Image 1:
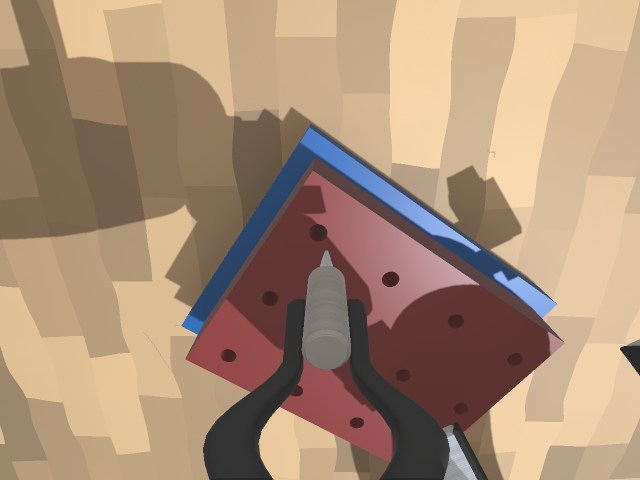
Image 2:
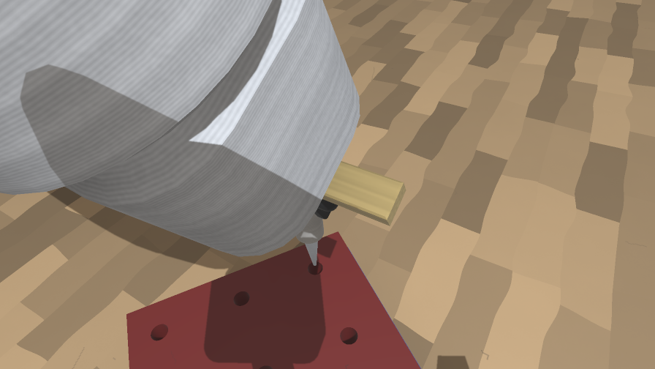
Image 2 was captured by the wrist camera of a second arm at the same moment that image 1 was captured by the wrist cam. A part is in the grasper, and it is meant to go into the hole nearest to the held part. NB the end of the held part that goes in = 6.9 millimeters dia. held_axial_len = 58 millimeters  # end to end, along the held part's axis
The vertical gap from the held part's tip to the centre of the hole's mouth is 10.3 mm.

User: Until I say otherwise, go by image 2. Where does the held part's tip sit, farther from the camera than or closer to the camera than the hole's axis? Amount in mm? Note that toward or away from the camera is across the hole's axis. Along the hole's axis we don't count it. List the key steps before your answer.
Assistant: Image 2: tip at (314, 264), hole at (315, 268)
Image 1: tip at (326, 252), hole at (318, 232)
Let g be the gap along the axis, d the offset away from image 2's camera, and s the offset to the right in image 2
s ≈ 0.1 mm
In image 2 it looks 1.6 mm out along the axis: 0.56 g + 0.83 d = 1.6
In image 1 it looks 7.0 mm out along the axis: 0.36 g - 0.68 d - 0.64 s = 7.0
Solving: g = 10.2 mm, d = -5.0 mm
Answer: Closer, 5.0 mm

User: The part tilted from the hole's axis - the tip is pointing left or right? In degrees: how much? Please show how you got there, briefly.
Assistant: Tip at (314, 264)
20 mm back along its center line: (310, 237)
If it were straight, that would be at (310, 237)
The difference has a component of 0.3 px left
At about 2.41 px/mm, that's 0.3 / 2.41 = 0.1 mm
Its back end leans asin(0.1 / 20) = 0° that way
Answer: 0 degrees
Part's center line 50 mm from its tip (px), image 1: (326, 332)
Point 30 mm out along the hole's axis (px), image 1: (316, 265)
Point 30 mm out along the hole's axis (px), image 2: (309, 228)
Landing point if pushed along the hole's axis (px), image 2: (316, 277)
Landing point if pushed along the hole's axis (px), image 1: (326, 241)
